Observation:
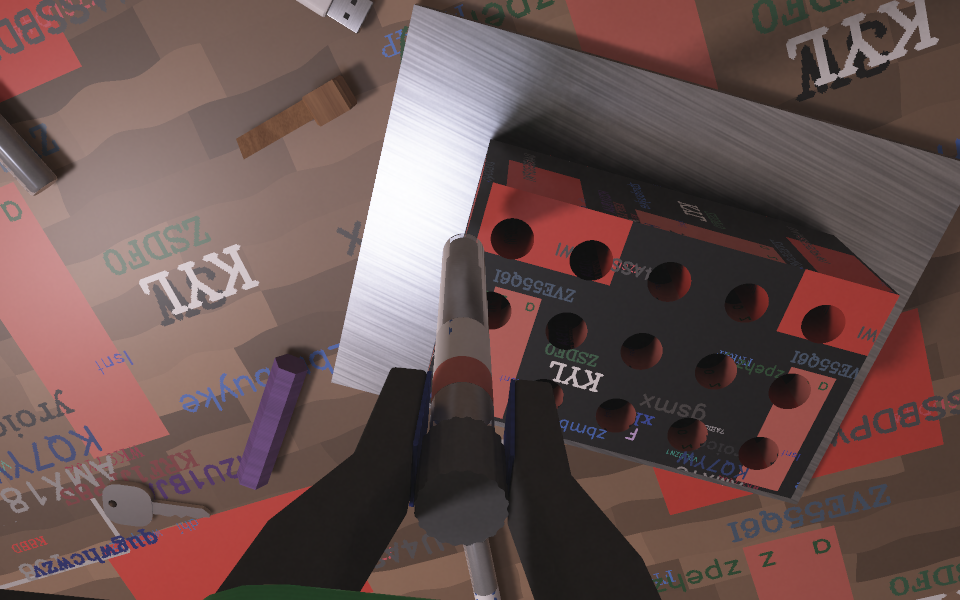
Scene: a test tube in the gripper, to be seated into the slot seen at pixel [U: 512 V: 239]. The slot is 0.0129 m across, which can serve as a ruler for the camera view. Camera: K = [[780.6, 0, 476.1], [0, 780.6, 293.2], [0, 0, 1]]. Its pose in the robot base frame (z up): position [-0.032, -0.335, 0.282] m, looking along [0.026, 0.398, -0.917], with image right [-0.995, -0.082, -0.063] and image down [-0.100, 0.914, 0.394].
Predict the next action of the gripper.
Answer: Swing the test tube's back end 4 deg left, pivoting on its tip. Move the test tube 13.3 mm right and 0.7 mm away from the camera. Then slide it straight in.

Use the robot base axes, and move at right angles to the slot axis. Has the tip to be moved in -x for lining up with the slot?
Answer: yes

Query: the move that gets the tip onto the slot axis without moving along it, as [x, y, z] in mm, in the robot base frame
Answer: [-13.2, 1.3, 0.0]

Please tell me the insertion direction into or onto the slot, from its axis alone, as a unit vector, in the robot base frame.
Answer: [0.00, 0.00, -1.00]

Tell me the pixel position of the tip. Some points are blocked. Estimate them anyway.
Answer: [463, 251]

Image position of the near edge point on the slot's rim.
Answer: [515, 218]

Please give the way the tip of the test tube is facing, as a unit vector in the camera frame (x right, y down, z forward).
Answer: [-0.01, -0.41, 0.91]

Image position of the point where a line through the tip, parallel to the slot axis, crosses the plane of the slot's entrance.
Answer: [468, 230]
